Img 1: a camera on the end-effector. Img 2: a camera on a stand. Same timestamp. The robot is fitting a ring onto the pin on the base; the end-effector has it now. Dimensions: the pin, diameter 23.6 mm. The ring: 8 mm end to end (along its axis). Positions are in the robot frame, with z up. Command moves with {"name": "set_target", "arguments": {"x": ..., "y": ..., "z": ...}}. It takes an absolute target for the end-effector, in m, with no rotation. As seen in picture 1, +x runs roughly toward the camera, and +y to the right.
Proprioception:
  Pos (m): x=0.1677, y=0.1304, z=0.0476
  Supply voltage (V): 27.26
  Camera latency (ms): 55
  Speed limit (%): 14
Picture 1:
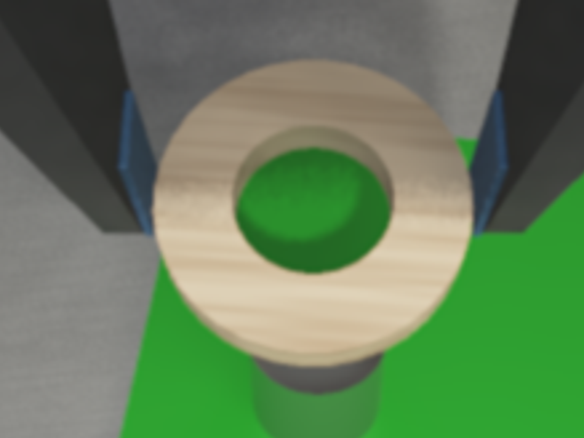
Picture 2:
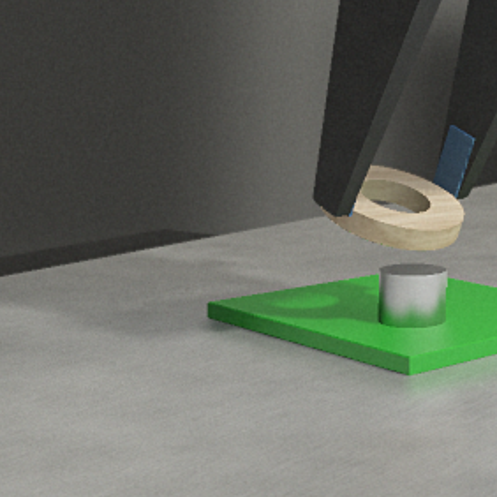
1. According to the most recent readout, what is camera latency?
55 ms

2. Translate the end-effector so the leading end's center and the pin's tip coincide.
{"name": "set_target", "arguments": {"x": 0.1789, "y": 0.1322, "z": 0.0299}}
